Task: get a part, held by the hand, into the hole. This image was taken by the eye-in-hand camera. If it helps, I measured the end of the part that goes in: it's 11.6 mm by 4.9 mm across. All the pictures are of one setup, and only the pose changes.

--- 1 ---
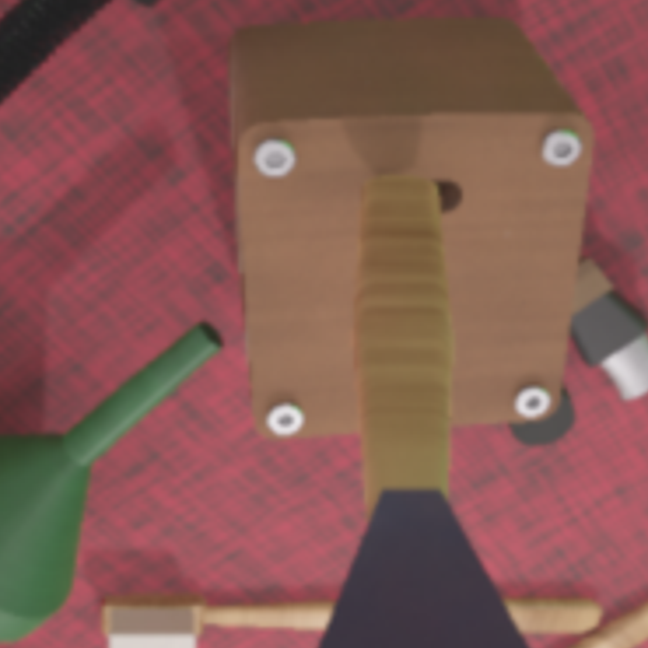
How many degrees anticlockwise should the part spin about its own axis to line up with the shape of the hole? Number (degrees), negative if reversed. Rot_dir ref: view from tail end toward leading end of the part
0
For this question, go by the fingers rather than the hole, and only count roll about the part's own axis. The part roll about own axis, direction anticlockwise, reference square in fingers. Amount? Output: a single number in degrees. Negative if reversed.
0
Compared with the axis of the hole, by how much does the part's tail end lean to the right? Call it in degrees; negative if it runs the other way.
-6
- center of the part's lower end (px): x=399, y=184
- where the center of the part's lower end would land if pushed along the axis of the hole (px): x=397, y=179

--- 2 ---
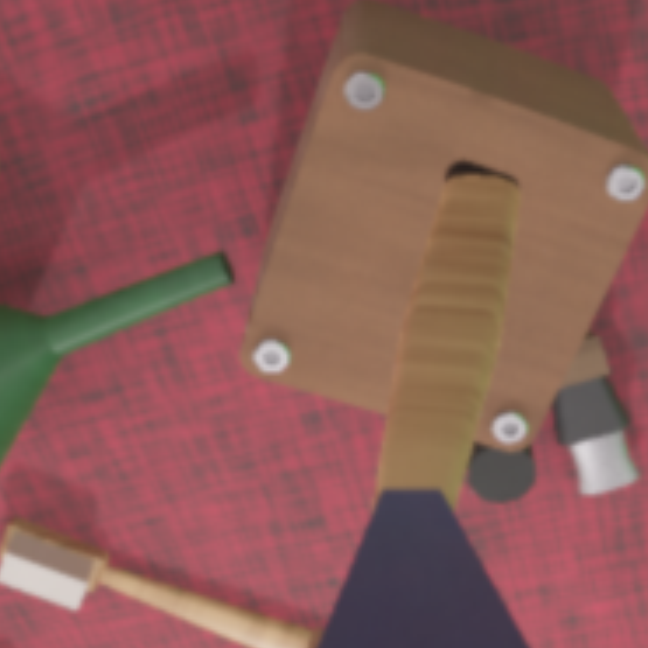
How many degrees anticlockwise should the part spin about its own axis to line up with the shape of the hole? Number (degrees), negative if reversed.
-19
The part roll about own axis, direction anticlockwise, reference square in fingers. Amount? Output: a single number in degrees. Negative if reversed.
0
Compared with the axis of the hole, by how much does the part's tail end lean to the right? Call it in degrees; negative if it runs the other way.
-8
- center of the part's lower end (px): x=483, y=185
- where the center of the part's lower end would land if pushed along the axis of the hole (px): x=479, y=166

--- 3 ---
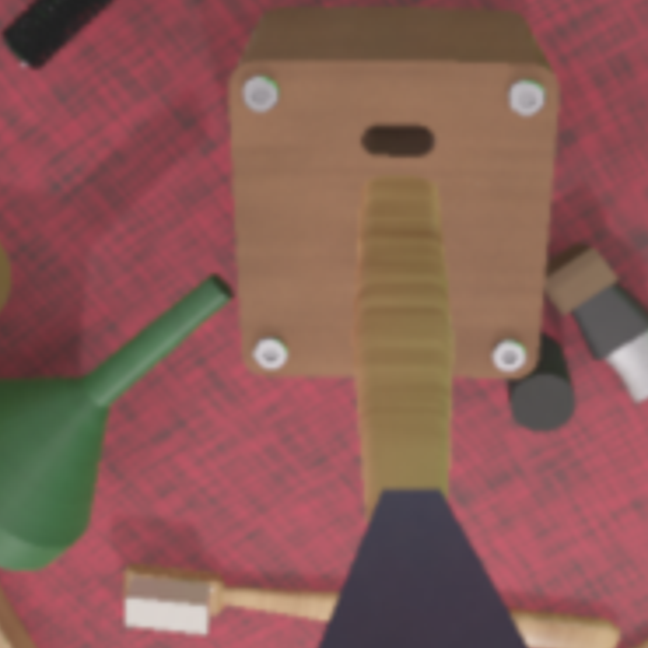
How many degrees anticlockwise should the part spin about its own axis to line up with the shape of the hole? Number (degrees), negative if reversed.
0
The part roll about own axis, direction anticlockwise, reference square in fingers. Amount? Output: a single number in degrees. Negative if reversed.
0
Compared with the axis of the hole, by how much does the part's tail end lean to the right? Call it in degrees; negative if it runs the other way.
0
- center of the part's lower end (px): x=399, y=184
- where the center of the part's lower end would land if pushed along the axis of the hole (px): x=398, y=140

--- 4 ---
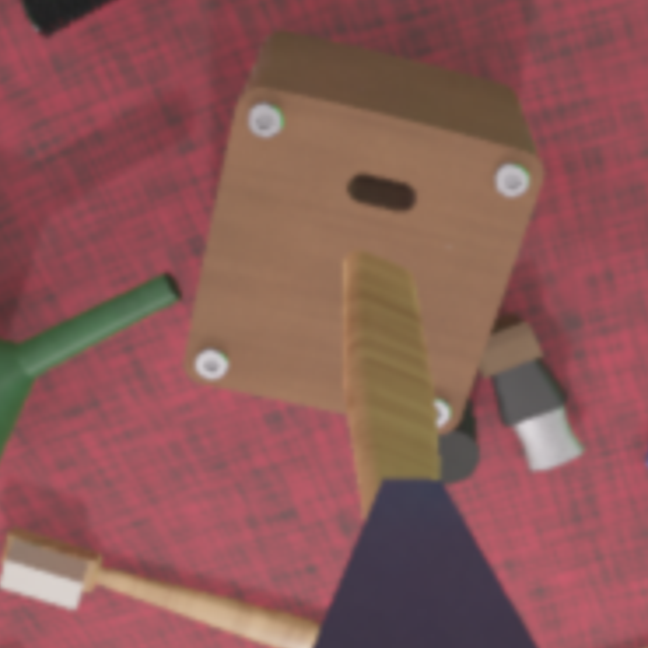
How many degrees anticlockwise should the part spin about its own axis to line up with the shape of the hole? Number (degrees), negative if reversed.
10
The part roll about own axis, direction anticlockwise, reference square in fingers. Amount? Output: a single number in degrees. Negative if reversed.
-24
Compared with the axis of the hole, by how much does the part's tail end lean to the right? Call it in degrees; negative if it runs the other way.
2
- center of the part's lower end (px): x=378, y=265
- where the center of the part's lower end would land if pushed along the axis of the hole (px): x=379, y=204

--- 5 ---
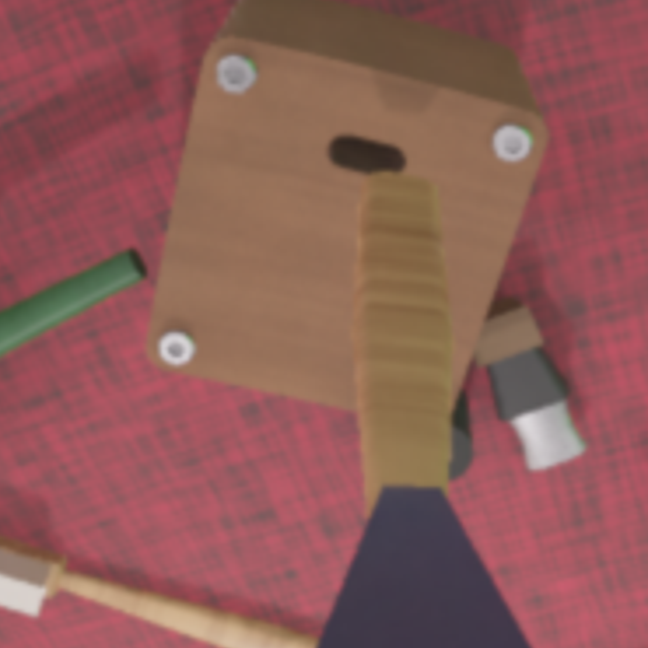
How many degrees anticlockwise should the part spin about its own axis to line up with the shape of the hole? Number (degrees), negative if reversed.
-8
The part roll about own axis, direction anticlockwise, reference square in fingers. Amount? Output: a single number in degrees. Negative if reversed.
-6
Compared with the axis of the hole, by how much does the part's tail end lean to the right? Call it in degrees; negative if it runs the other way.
0
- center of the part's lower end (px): x=399, y=182
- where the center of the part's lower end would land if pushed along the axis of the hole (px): x=398, y=166

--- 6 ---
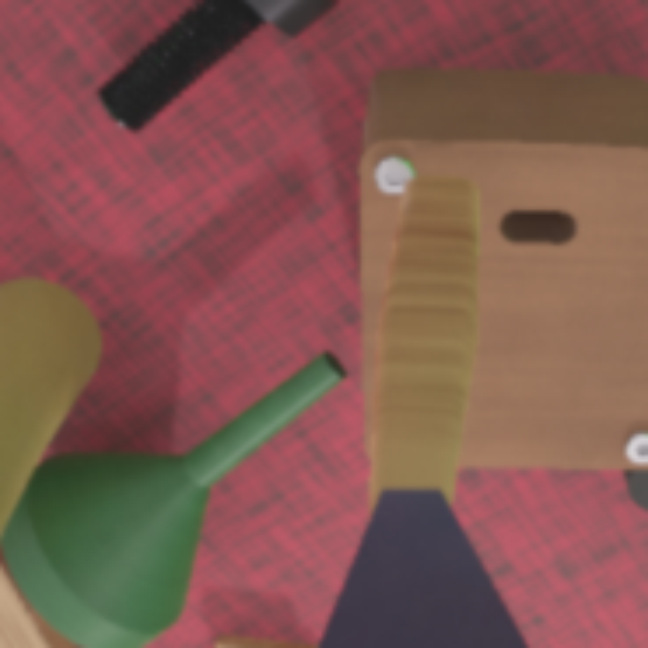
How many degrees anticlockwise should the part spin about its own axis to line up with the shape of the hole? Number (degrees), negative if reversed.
1
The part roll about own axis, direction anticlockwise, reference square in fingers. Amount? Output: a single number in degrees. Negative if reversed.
0
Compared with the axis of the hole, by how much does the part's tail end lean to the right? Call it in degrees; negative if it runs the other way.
-3
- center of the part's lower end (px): x=442, y=183
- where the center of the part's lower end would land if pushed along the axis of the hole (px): x=441, y=174

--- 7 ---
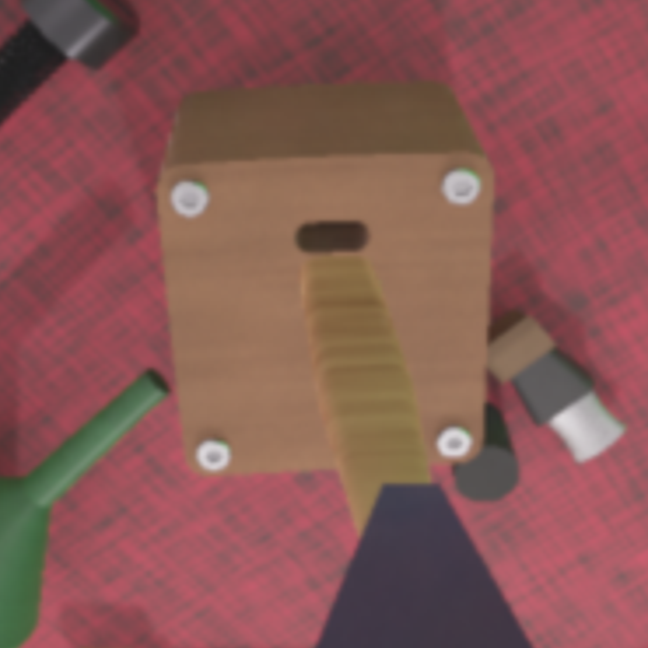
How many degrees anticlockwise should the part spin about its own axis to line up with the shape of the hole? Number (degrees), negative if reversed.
1
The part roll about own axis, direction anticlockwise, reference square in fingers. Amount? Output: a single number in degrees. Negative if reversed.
0
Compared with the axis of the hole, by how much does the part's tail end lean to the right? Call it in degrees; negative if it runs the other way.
2
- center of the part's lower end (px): x=334, y=264
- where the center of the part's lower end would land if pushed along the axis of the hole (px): x=331, y=236

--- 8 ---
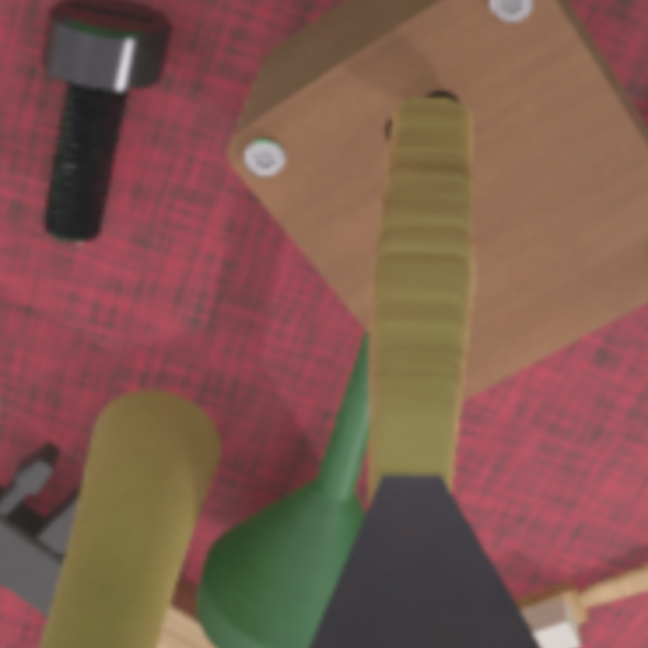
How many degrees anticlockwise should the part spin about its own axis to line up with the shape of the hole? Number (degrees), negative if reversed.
35
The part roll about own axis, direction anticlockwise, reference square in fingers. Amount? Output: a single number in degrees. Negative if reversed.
0
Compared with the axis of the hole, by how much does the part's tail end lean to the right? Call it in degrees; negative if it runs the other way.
-2
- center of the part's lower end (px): x=433, y=107
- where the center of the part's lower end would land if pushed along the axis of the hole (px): x=433, y=103
